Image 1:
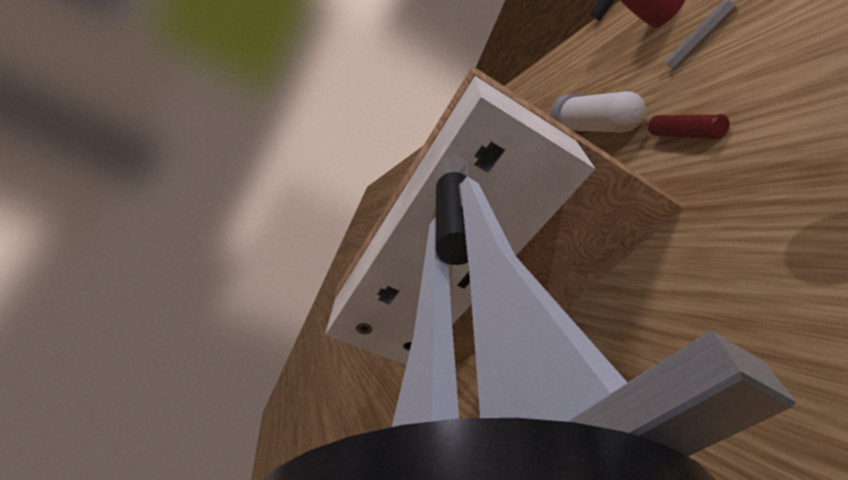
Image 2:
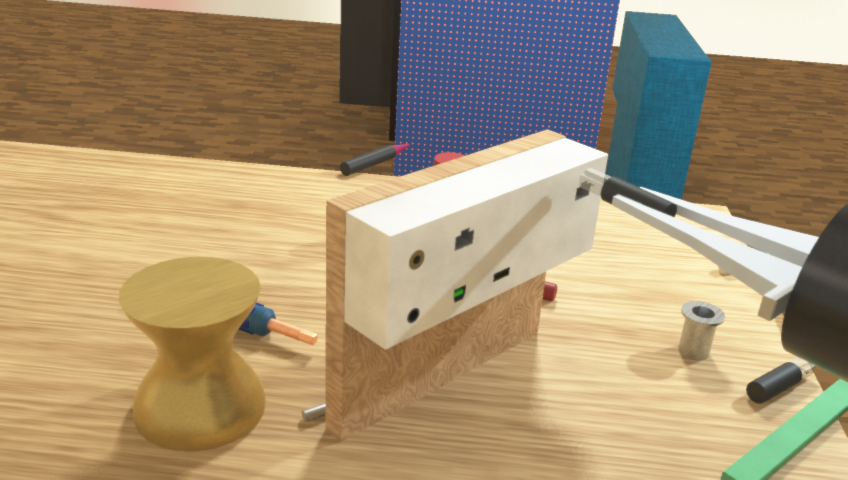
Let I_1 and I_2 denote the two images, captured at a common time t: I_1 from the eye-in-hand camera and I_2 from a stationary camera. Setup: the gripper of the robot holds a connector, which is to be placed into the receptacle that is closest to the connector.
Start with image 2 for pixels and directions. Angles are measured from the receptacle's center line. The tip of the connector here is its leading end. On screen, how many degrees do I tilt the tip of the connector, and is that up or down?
2°, down

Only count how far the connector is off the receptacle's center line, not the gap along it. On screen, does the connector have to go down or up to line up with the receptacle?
Down

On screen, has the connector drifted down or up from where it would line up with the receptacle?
Up

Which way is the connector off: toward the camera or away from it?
Toward the camera, 14.0 mm.

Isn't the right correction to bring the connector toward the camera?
No

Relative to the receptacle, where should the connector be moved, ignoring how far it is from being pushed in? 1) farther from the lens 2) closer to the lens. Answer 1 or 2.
1

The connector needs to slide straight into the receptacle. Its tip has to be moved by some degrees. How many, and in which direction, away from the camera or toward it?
2 degrees, toward the camera.

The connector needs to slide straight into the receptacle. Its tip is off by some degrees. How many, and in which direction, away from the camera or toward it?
2 degrees, away from the camera.
